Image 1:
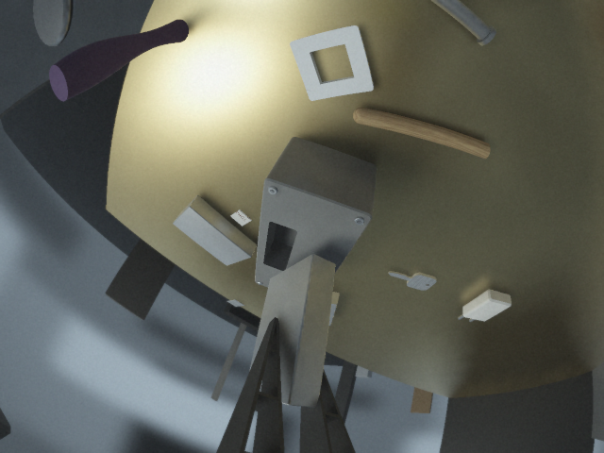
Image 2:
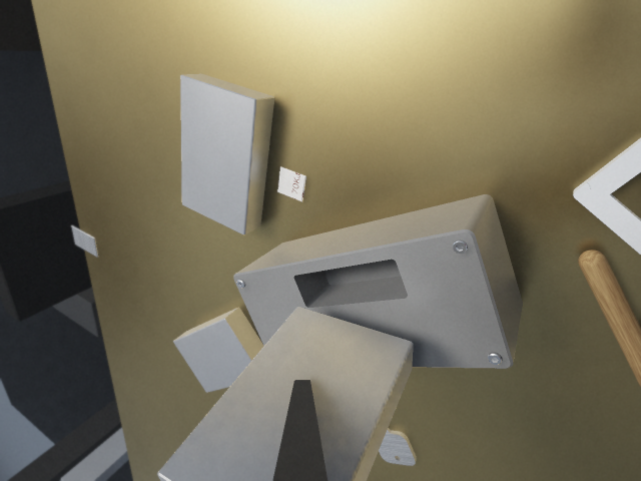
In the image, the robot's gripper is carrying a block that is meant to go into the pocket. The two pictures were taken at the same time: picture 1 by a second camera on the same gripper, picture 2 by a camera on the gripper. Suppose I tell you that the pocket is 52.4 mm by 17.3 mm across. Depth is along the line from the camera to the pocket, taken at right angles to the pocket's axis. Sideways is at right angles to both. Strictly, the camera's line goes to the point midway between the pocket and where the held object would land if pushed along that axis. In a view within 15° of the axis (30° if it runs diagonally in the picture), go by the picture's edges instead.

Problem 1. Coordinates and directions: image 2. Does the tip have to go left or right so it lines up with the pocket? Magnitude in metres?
0.0154 m left

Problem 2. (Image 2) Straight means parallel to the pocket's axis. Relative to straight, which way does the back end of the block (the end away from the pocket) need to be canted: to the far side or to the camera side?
Camera side

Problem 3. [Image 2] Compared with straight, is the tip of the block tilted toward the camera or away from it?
The tip is tilted 6° toward the camera.

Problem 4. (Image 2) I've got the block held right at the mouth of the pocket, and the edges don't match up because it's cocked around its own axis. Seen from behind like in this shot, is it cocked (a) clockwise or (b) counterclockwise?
a

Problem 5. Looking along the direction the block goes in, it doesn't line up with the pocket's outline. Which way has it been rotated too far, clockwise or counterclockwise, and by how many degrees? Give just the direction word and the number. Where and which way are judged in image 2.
clockwise 23

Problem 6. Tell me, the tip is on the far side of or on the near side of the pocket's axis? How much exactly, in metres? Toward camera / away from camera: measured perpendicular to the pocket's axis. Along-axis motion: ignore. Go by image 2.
0.0092 m to the far side

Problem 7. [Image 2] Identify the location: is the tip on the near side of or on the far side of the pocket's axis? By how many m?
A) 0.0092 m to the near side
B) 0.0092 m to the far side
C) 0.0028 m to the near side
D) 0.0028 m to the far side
B
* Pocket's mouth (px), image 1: [278, 249]
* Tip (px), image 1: [299, 272]
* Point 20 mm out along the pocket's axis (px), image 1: [267, 275]
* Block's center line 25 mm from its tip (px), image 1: [292, 309]
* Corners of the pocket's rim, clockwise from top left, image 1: [269, 220], [297, 230], [285, 271], [263, 263]
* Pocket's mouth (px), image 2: [346, 285]
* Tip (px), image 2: [351, 336]
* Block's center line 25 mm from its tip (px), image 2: [323, 382]
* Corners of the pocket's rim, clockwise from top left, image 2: [292, 275], [394, 258], [408, 298], [306, 308]
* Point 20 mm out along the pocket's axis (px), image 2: [323, 309]
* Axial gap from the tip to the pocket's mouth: 0.0112 m
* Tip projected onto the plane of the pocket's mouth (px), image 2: [362, 321]
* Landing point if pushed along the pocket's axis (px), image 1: [304, 257]

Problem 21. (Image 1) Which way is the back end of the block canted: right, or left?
It's canted right.

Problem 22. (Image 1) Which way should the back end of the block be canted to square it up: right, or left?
It should be canted left.
